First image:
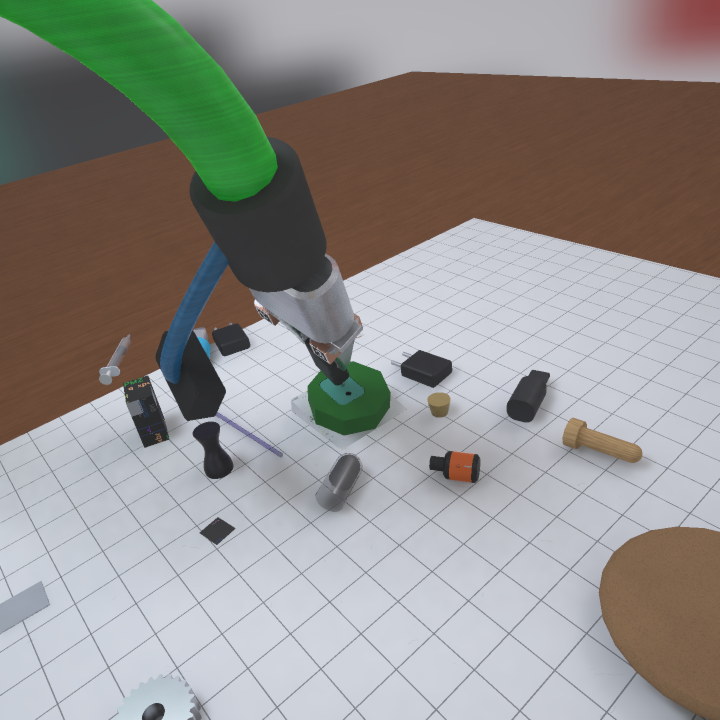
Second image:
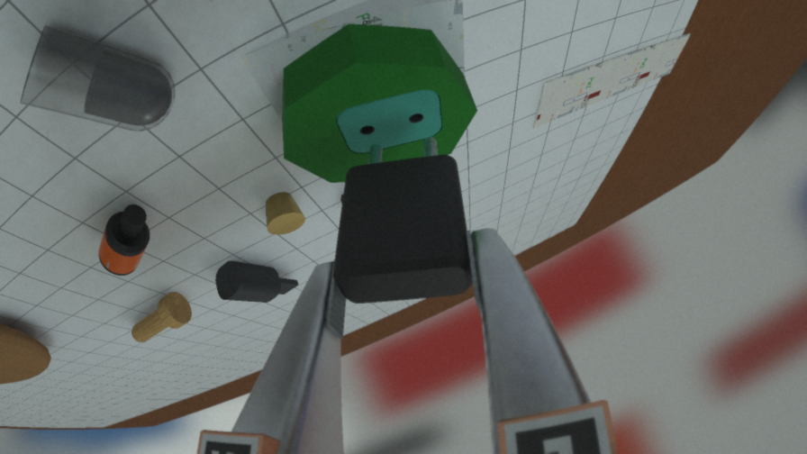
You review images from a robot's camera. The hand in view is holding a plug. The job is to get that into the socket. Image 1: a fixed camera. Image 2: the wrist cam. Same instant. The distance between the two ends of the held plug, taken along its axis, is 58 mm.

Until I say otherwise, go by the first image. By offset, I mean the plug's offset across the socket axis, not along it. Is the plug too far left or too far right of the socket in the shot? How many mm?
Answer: Left, 5 mm

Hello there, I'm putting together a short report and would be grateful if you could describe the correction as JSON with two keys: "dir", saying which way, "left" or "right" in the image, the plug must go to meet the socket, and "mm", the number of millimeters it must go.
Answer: {"dir": "right", "mm": 5}

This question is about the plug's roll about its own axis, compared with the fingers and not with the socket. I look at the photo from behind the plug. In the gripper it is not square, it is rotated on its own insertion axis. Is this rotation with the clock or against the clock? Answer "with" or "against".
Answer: with

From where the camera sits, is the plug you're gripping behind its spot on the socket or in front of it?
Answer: In front

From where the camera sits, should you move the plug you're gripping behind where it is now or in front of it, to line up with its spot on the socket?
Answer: Behind

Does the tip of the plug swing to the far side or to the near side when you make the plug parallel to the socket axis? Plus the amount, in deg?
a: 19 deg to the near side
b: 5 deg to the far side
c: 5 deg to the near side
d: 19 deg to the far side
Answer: a

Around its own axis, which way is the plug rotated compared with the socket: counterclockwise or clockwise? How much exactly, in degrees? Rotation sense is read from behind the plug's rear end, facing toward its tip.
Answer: 0 deg

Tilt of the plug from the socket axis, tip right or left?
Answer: right

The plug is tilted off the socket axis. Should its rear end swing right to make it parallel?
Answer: yes
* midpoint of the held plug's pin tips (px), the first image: x=336, y=378
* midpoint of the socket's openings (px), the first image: x=342, y=387
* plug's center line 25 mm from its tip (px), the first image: x=330, y=365
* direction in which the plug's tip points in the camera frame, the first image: [0.17, 0.47, 0.87]
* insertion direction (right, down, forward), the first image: [-0.01, 0.74, 0.68]
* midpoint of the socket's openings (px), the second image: x=391, y=124
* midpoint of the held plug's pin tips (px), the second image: x=402, y=144
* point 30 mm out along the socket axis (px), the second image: x=407, y=193
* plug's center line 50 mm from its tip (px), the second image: x=403, y=260
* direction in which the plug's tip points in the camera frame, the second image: [-0.01, -0.75, 0.66]
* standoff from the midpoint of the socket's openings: 13 mm
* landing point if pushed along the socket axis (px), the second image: x=395, y=115
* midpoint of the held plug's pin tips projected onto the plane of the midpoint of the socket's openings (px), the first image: x=336, y=388

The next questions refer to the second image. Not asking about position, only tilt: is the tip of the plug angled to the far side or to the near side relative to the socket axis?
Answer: far side

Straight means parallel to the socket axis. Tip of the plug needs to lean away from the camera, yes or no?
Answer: No
